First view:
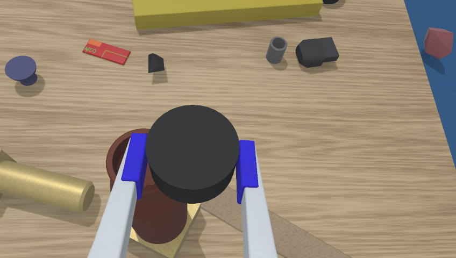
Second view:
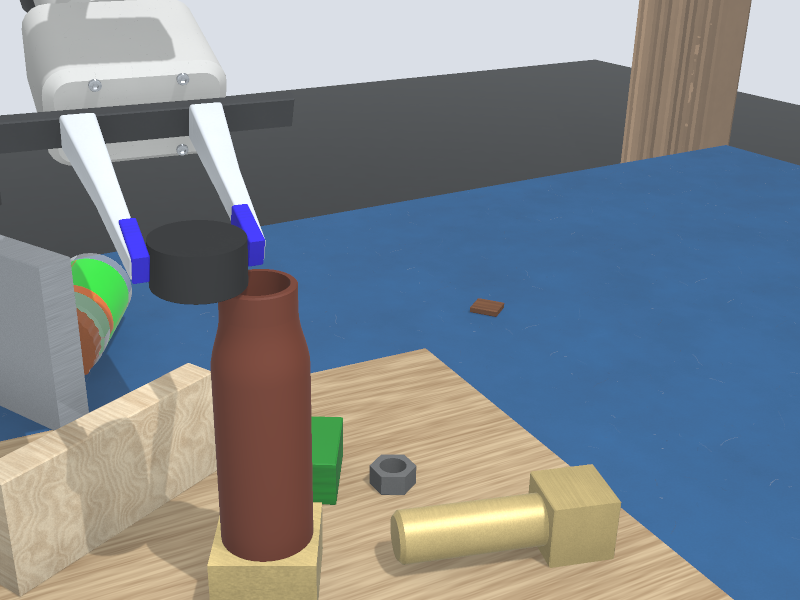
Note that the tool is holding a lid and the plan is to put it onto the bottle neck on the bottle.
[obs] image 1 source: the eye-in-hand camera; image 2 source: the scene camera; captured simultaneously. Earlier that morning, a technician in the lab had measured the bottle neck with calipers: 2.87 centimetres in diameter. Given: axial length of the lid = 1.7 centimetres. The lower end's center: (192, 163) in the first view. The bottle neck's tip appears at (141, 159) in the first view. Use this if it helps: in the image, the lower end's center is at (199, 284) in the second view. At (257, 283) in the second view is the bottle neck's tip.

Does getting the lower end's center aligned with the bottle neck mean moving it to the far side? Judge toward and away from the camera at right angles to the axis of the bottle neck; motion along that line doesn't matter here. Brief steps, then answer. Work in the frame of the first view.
The first view: lower end at (192, 163), bottle neck at (141, 159)
The second view: lower end at (199, 284), bottle neck at (257, 283)
Let g be the gap along the axis, d the offset away from the first view's camera, and s the offset to the right in the first view
s ≈ 19.9 mm
In the first view it looks -7.6 mm out along the axis: 0.37 g + 0.92 d - 0.16 s = -7.6
In the second view it looks 0.4 mm out along the axis: 0.92 g - 0.33 d - 0.19 s = 0.4
Solving: g = 2.5 mm, d = -5.8 mm
Answer: yes
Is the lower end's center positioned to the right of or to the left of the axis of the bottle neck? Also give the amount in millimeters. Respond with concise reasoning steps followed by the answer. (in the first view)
Lower end at (192, 163), bottle neck at (141, 159)
Gap along the axis ≈ 2.4 mm
Pushed straight on, it lands at (192, 165)
Its miss has a component of 49.6 px right
Scale that way ≈ 2.49 px/mm
Offset = 49.6 / 2.49 = 19.9 mm
Answer: right, 19.9 mm
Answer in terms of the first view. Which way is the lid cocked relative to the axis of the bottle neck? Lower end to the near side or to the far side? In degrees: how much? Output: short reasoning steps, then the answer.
If it were straight, the lid would be seen about 20° from end-on
It's seen about 22° from end-on
Its top leans 22 - 20 = 2° to the far side, so its lower end points to the near side
Answer: near side, 2°
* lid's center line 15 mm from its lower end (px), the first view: (193, 147)
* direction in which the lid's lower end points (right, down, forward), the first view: [-0.09, 0.46, 0.88]
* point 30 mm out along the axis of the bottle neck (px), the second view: (254, 202)
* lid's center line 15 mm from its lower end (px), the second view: (197, 244)
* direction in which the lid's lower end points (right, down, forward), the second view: [-0.05, 0.90, 0.43]
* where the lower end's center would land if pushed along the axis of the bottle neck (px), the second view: (199, 290)
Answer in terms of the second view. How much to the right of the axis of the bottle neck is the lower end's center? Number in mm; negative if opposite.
-20.3
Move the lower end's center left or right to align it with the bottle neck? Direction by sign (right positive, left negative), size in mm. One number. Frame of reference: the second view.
+20.3
